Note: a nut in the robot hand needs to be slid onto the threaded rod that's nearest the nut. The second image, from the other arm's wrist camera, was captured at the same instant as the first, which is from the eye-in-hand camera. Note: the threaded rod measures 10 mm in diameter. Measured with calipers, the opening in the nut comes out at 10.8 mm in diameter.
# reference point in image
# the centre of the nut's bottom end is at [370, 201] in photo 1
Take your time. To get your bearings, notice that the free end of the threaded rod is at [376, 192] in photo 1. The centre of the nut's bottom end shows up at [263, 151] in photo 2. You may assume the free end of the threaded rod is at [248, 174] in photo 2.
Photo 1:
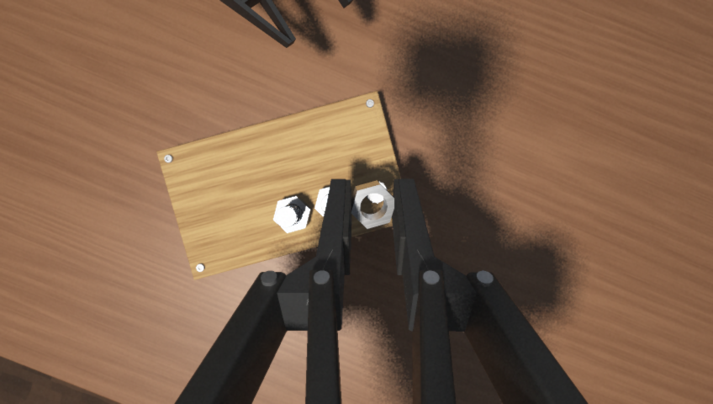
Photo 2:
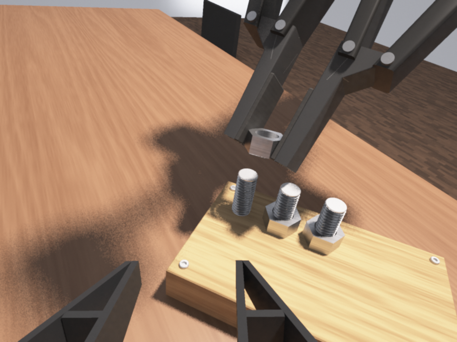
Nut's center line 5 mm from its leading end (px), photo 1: [372, 204]
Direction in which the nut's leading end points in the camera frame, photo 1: [-0.10, -0.25, 0.96]
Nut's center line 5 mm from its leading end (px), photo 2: [265, 141]
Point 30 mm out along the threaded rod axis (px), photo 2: [259, 118]
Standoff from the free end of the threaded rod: 13 mm
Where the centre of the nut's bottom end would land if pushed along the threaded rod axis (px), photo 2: [258, 174]
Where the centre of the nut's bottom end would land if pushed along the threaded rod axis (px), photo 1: [369, 200]
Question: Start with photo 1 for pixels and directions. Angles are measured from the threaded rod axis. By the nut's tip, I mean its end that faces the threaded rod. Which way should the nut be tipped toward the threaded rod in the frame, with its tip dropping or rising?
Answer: dropping
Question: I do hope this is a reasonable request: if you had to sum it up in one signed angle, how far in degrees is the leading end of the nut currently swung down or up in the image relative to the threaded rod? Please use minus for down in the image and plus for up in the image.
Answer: +12°
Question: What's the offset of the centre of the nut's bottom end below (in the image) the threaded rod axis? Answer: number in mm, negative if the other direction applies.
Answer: 4
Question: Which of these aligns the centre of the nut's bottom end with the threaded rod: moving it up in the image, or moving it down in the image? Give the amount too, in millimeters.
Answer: 4 mm up
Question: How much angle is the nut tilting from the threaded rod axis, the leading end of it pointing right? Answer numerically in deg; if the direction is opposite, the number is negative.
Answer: -5
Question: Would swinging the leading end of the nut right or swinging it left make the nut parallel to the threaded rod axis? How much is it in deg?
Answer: 5° right
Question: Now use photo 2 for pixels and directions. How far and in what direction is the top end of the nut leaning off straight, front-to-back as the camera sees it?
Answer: 14° away from the camera
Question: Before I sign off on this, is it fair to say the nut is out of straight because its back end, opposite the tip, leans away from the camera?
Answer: Yes
